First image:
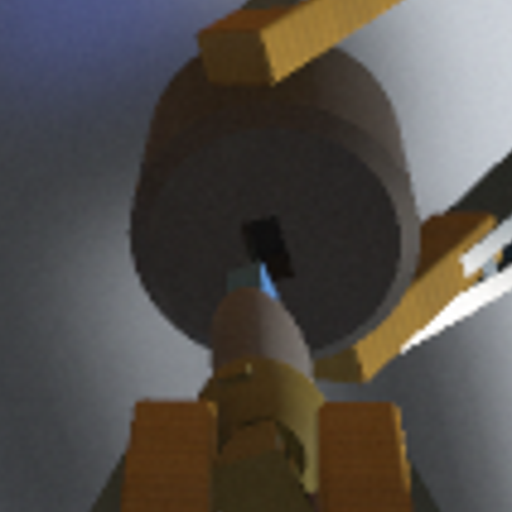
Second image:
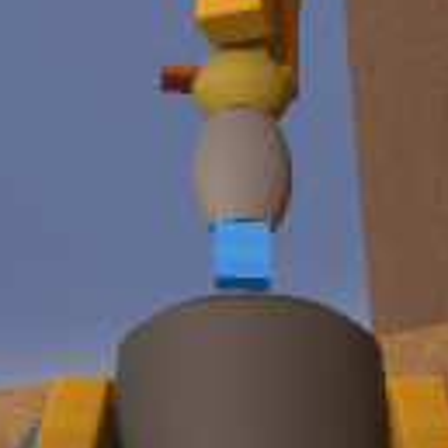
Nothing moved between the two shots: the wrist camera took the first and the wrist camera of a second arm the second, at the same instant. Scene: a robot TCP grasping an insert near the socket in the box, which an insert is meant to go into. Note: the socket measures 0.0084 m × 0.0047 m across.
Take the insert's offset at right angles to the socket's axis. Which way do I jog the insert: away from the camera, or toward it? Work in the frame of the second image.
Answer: toward

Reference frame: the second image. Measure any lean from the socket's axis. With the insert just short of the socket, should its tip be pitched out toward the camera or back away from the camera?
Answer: Out toward the camera

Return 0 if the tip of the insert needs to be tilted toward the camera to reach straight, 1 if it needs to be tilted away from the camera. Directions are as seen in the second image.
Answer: 0
